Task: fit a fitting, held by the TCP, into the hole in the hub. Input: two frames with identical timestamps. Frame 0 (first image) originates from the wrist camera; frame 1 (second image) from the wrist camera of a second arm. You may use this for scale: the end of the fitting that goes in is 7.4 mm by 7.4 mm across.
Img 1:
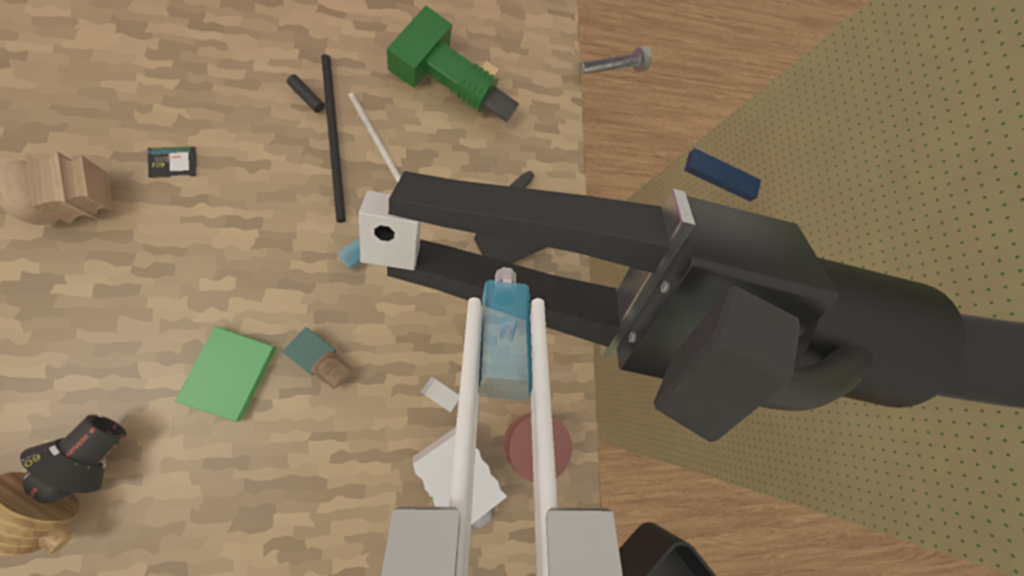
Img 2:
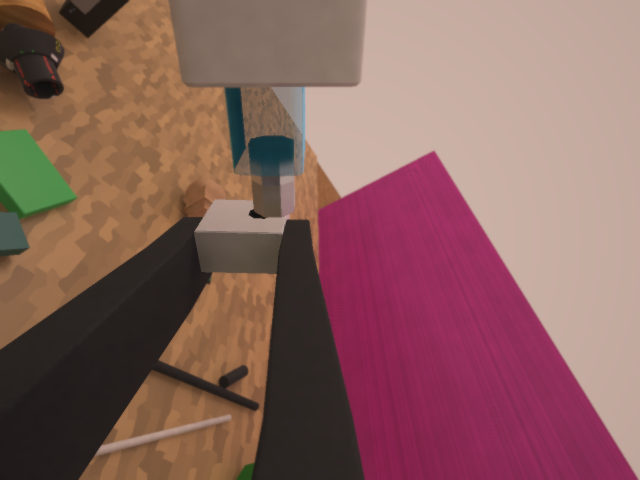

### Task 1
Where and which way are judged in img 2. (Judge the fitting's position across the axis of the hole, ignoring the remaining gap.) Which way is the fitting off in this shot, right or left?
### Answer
It's off to the right.
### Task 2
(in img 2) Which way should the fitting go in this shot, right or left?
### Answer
It should go left.
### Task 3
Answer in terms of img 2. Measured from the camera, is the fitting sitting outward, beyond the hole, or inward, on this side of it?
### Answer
Inward
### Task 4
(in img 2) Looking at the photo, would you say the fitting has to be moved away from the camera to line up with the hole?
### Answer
Yes
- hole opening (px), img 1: (384, 233)
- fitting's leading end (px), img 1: (505, 274)
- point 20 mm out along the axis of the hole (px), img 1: (374, 265)
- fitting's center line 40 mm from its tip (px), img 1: (505, 362)
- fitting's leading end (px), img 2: (274, 208)
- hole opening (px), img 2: (261, 212)
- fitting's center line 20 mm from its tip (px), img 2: (269, 94)
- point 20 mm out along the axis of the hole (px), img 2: (257, 156)
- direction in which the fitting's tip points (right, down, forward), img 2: [-0.02, 0.85, 0.53]
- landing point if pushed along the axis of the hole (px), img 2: (280, 314)
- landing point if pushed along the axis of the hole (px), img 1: (505, 230)
